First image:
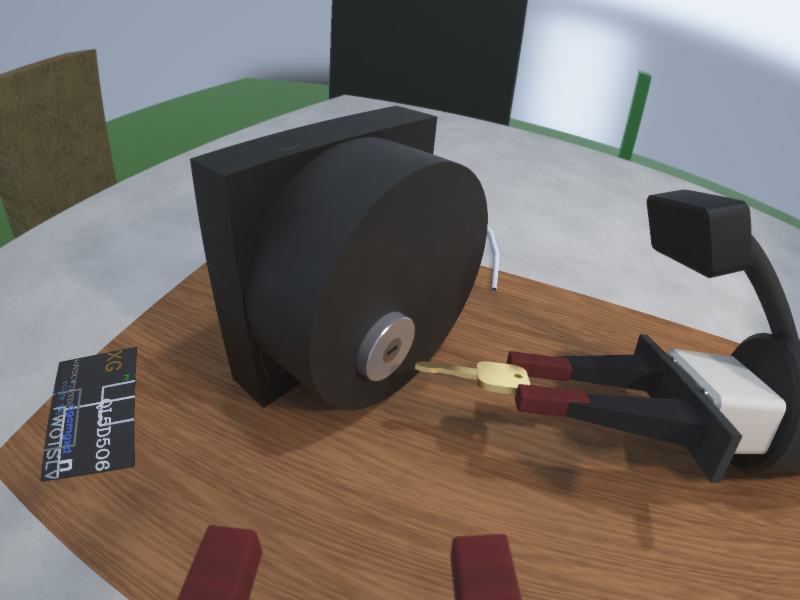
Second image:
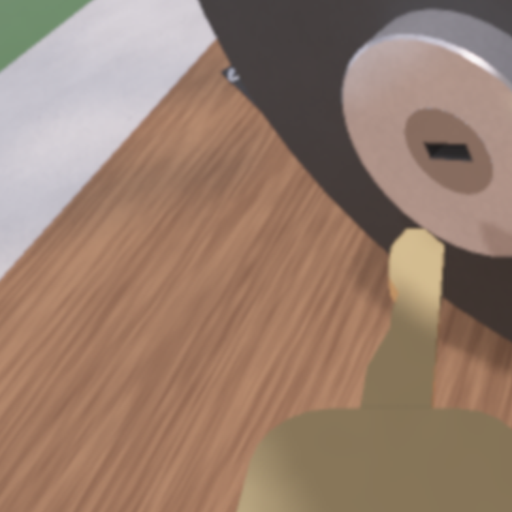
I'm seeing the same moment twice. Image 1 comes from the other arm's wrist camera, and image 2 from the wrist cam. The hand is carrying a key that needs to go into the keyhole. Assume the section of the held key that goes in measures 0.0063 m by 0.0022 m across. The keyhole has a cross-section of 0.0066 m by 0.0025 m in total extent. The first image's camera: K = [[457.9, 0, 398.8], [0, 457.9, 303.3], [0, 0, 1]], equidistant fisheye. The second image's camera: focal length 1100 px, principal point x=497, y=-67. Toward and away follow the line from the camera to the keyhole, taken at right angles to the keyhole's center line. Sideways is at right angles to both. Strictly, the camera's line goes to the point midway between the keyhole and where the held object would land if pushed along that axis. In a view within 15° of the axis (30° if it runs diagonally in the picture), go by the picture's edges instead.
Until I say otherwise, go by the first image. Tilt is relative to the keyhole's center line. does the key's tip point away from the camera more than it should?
no
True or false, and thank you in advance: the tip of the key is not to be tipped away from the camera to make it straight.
False
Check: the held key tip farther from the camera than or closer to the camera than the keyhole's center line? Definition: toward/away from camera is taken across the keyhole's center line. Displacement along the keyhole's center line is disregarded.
Farther
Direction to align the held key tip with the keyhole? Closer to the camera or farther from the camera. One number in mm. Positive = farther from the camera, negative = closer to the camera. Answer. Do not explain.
-3.6
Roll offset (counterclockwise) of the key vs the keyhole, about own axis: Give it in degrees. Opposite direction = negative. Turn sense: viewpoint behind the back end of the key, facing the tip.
-19.2
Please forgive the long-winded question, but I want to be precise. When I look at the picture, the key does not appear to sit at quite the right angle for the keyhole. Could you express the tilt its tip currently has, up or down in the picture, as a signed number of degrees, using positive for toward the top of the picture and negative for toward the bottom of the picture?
-24.6°
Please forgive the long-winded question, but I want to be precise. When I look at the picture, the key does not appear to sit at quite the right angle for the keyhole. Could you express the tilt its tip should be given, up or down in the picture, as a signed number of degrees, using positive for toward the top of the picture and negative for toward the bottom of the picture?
+24.6°
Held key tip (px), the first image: x=415, y=365
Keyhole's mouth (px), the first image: x=392, y=350
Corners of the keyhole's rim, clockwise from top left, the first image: x=387, y=352, x=397, y=344, x=396, y=348, x=386, y=356
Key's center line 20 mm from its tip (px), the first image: x=461, y=372
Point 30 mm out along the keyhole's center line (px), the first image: x=448, y=386
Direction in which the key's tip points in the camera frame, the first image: [-0.99, -0.14, 0.07]
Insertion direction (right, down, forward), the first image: [-0.76, -0.44, 0.48]
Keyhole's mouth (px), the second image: x=448, y=151
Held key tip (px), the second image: x=416, y=237
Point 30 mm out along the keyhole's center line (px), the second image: x=281, y=338
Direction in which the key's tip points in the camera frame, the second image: [0.00, -0.34, 0.94]
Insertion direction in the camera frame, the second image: [0.51, -0.46, 0.73]
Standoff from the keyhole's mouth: 11.5 mm
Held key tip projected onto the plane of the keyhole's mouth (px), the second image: x=471, y=172
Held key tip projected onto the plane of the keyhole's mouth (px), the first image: x=395, y=352
